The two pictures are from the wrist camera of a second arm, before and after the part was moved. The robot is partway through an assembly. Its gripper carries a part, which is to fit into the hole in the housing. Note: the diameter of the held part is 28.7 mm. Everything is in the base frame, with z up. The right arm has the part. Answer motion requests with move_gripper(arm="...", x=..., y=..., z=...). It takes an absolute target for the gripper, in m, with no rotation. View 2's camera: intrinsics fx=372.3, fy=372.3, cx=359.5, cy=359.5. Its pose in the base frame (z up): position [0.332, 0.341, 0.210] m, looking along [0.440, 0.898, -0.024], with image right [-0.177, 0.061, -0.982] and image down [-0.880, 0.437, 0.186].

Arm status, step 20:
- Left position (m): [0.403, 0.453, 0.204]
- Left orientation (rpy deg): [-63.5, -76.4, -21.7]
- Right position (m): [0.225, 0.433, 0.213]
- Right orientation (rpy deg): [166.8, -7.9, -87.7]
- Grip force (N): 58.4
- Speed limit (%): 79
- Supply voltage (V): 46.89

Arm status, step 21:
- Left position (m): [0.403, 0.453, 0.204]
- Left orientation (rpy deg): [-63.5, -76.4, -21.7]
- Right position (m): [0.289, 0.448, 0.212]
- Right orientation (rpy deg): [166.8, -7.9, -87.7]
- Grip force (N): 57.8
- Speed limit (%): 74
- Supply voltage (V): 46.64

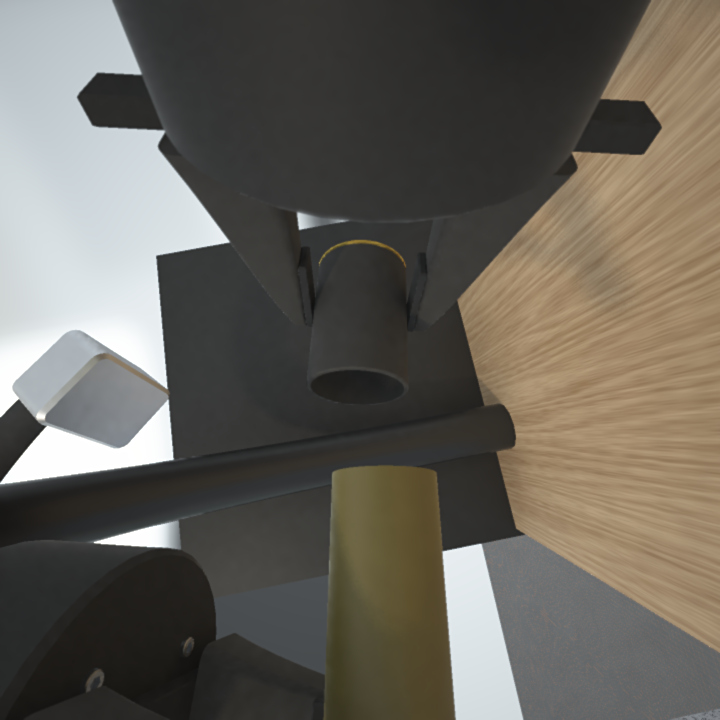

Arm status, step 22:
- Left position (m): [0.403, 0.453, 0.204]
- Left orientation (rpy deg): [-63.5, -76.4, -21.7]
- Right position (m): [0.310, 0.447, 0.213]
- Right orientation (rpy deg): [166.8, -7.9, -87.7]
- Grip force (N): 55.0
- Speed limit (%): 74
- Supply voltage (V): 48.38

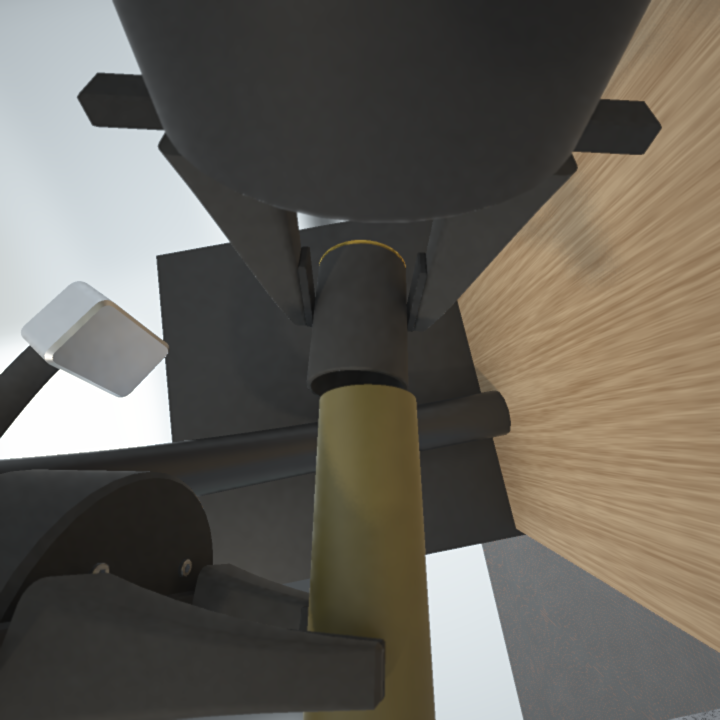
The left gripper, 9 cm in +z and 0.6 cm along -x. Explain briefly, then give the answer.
Now at [0.403, 0.453, 0.204]
Move by [-0.006, 0.000, 0.090]
x: 0.403 - 0.006 = 0.397
y: 0.453 + 0.000 = 0.453
z: 0.204 + 0.090 = 0.294
Answer: move_gripper(arm="left", x=0.397, y=0.453, z=0.294)
